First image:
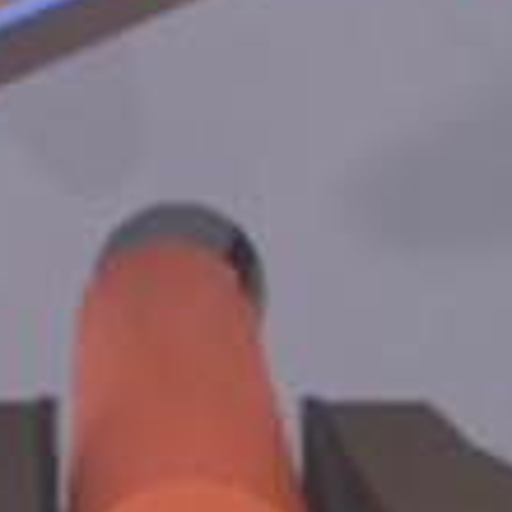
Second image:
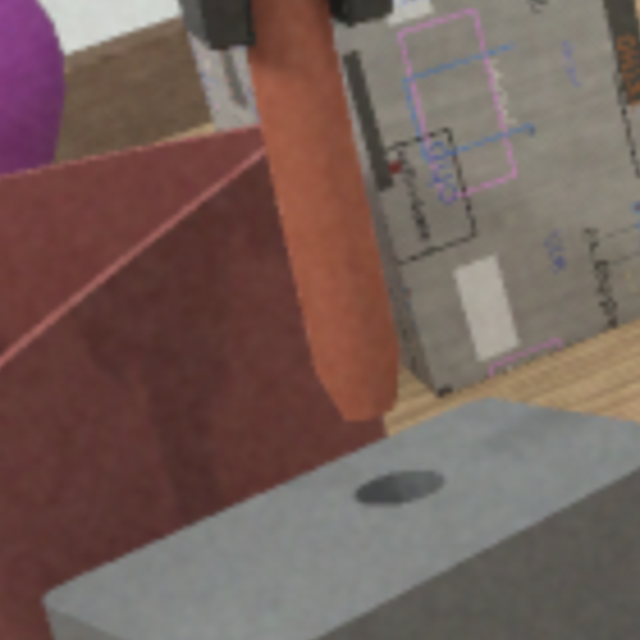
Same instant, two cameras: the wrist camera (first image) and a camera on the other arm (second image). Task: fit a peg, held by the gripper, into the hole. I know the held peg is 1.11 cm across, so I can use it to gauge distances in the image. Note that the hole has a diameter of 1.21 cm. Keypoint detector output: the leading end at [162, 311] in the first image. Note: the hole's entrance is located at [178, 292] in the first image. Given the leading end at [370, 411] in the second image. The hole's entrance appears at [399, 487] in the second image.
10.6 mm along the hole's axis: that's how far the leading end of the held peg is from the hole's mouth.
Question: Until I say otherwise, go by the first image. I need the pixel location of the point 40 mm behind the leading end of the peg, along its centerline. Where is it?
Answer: [178, 464]
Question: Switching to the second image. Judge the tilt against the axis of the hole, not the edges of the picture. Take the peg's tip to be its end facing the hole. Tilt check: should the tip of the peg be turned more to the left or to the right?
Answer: left
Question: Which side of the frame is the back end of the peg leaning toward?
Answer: Left
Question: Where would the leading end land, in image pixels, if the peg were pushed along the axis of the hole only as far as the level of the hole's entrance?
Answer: [384, 488]
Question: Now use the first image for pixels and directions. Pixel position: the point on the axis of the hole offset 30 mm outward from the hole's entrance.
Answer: [211, 414]
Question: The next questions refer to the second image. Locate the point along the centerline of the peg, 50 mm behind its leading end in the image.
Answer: [286, 24]
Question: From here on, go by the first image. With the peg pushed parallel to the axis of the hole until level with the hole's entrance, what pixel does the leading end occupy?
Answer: [153, 274]
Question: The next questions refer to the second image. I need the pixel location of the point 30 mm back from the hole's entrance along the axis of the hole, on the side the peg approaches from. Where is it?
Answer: [359, 263]
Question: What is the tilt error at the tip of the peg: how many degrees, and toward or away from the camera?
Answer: 2° toward the camera
